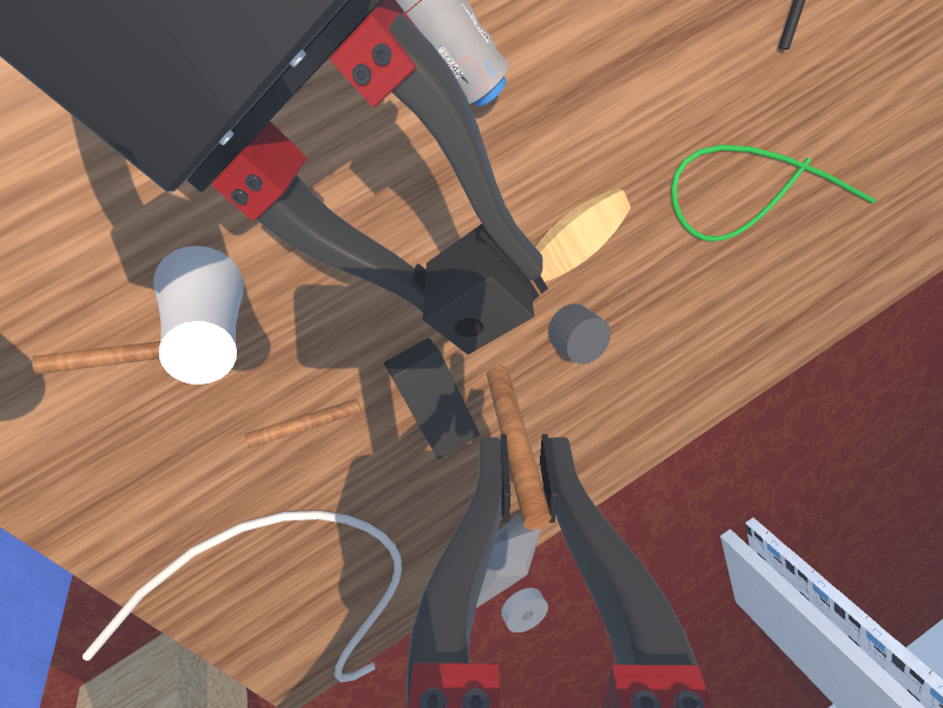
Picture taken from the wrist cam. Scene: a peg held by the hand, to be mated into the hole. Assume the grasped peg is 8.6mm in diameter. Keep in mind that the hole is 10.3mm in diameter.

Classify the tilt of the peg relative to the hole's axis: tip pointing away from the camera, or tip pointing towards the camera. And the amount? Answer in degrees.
6 degrees away
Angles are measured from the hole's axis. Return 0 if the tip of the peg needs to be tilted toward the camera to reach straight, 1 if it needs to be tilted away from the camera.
0
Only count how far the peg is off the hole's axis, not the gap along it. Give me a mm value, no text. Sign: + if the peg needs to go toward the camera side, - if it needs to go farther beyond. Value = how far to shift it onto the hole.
17.1
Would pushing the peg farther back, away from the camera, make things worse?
Yes
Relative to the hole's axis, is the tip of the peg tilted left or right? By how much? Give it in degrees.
8 degrees left
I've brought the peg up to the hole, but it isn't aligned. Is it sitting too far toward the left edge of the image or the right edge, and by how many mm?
The right edge, 10.0 mm
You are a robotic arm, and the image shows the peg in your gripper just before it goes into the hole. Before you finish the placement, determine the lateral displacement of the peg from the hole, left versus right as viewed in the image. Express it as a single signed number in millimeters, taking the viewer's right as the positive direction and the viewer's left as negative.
+10.0 mm
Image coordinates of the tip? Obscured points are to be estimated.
(497,373)
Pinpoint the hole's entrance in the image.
(469,329)
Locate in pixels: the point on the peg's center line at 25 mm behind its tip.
(511,422)
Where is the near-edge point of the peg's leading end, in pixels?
(497,365)
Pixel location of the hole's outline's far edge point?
(469,338)
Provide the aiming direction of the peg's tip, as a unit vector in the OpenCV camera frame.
[-0.15, -0.66, 0.74]
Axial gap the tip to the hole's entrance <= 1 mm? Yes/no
No
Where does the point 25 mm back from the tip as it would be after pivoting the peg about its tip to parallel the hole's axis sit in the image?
(500,428)
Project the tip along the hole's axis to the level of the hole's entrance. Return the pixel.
(496,358)
